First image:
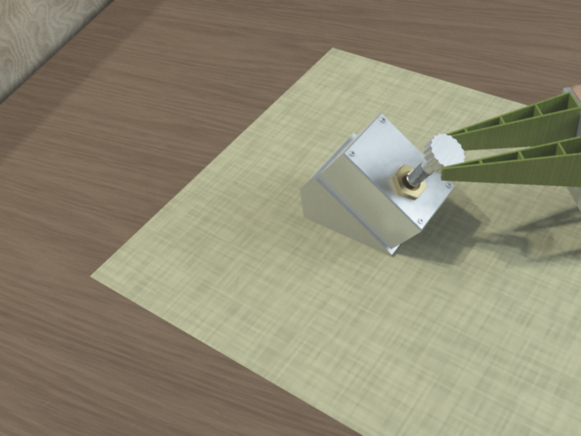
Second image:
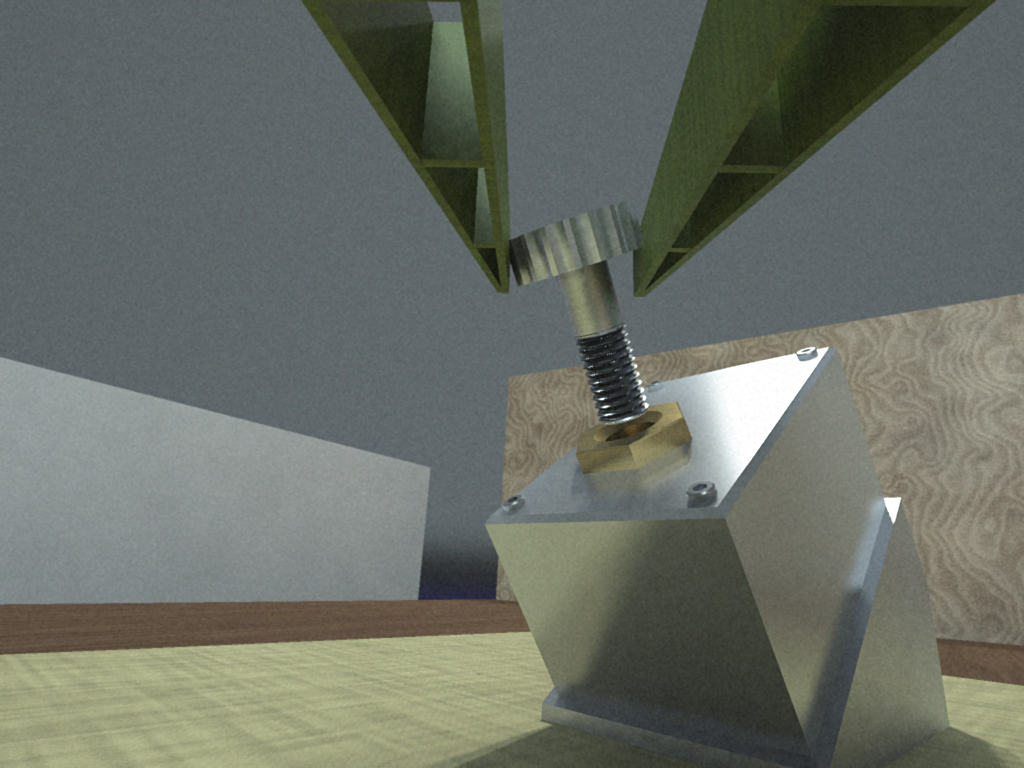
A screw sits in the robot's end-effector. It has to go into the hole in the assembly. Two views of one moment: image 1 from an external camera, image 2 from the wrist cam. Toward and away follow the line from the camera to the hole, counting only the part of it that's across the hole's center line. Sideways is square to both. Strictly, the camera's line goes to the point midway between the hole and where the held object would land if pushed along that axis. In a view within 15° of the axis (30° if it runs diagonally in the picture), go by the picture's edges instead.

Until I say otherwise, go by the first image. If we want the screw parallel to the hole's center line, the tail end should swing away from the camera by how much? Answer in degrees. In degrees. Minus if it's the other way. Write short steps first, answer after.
Tip at (413, 179)
30 mm back along its center line: (435, 161)
If it were straight, that would be at (434, 163)
The difference has a component of 2.3 px away from the camera
At about 1.04 px/mm, that's 2.3 / 1.04 = 2.2 mm
Its tail end leans asin(2.2 / 30) = 4° that way, so its tip points towards the camera
Final answer: -4
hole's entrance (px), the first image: (411, 180)
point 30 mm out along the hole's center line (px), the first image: (432, 165)
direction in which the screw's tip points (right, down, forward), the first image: [-0.41, 0.40, 0.82]
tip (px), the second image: (623, 415)
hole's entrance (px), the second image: (627, 425)
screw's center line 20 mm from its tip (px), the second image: (599, 333)
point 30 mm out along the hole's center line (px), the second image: (581, 304)
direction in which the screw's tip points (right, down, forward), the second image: [0.30, 0.94, 0.18]
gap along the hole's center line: 2.5 mm
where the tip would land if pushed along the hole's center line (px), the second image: (627, 425)
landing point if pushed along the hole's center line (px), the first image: (411, 180)
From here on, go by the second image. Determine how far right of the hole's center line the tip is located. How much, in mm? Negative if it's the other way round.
0.0
